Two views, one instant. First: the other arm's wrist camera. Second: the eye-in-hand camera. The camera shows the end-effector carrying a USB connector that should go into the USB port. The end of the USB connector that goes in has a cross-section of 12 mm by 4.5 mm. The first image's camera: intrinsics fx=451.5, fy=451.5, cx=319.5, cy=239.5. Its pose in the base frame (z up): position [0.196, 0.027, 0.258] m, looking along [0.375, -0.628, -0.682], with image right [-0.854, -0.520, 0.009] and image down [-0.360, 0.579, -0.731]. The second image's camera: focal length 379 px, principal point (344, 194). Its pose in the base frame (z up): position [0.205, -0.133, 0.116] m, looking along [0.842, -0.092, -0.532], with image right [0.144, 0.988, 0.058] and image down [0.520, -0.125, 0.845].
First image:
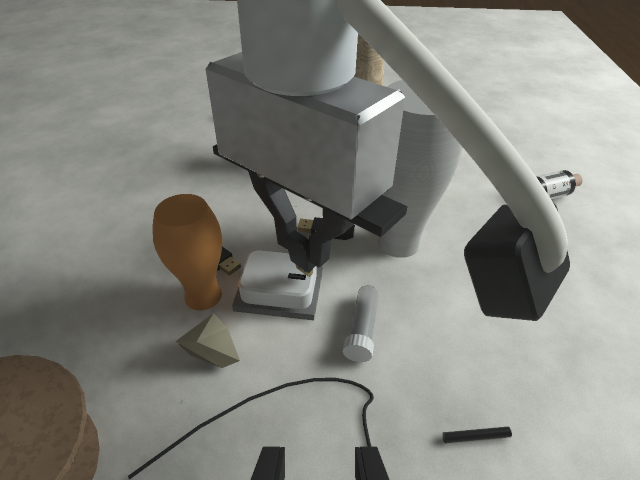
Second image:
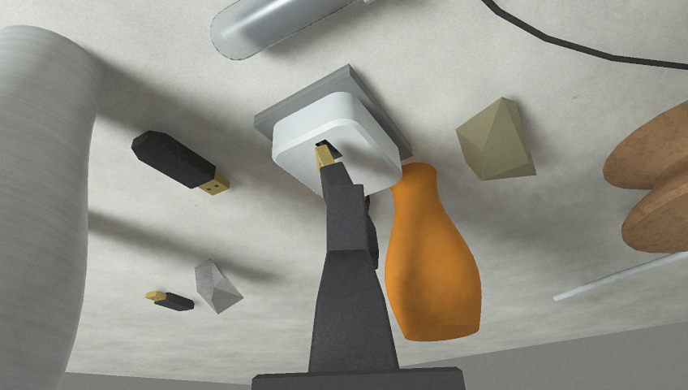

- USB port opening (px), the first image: (296, 276)
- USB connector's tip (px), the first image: (304, 270)
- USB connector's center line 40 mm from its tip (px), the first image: (299, 242)
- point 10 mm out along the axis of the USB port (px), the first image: (296, 266)
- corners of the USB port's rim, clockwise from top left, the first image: (288, 272), (306, 274), (305, 280), (287, 278)
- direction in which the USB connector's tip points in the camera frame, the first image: [0.05, 0.48, 0.87]
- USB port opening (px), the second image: (329, 150)
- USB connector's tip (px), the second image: (321, 157)
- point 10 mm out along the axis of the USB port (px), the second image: (330, 170)
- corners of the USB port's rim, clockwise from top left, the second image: (314, 144), (325, 138), (343, 155), (332, 160)
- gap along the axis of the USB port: 7 mm
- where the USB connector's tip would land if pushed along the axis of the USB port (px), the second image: (321, 142)
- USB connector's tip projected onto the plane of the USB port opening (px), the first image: (304, 277)
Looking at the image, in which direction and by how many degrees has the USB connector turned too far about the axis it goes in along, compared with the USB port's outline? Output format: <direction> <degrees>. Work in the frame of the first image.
clockwise 31
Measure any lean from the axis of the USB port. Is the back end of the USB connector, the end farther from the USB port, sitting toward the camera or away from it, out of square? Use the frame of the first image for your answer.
Toward the camera
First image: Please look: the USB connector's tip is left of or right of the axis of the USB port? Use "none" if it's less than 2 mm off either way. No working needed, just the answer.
right
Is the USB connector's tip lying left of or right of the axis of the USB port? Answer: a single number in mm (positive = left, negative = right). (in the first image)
-6
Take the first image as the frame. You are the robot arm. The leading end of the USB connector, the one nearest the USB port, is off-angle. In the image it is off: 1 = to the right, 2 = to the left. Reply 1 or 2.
1
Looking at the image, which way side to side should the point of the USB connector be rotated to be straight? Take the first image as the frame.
Left
